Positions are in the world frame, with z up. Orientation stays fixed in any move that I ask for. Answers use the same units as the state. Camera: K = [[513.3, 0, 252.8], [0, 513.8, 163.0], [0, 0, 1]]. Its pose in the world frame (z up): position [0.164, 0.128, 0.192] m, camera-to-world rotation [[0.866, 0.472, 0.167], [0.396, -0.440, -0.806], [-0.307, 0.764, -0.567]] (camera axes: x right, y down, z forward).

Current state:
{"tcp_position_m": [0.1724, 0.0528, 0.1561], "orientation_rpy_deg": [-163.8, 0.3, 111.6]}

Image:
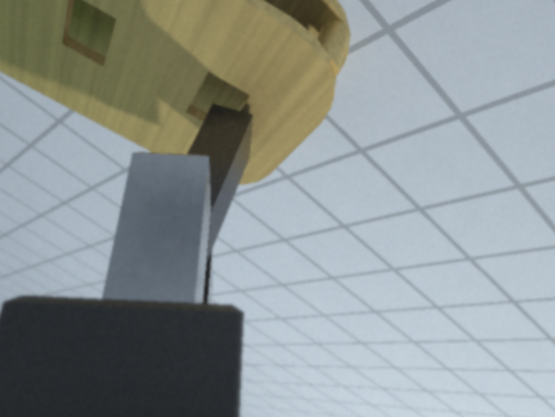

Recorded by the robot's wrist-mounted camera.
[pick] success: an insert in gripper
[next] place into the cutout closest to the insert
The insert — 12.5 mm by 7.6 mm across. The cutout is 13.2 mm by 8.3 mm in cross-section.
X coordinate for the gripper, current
0.1724
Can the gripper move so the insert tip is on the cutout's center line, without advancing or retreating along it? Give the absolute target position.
[0.1674, 0.0559, 0.1561]
